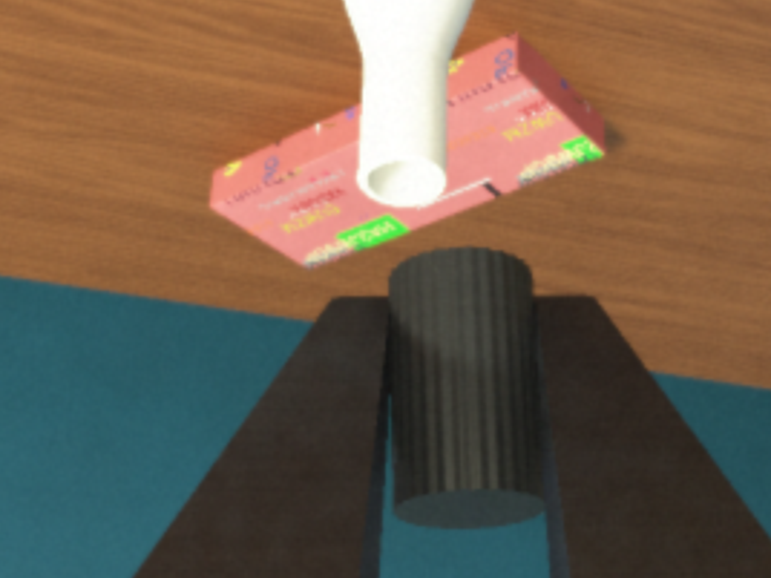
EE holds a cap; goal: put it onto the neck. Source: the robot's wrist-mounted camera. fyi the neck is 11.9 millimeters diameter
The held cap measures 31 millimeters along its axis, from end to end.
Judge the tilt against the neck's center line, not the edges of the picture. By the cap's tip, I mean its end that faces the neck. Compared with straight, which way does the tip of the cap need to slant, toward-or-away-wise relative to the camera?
Away from the camera

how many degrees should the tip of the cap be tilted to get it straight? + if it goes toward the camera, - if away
-5°

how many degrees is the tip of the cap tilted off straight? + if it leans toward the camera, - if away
+5°

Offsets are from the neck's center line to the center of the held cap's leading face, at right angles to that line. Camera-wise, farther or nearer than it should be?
Farther

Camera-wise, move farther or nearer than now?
Nearer

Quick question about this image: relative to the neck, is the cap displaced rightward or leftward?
It's displaced rightward.

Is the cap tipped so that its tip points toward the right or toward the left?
Its tip points toward the left.

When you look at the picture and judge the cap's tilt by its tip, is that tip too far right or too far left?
The tip is too far left.

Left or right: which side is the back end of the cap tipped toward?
Right
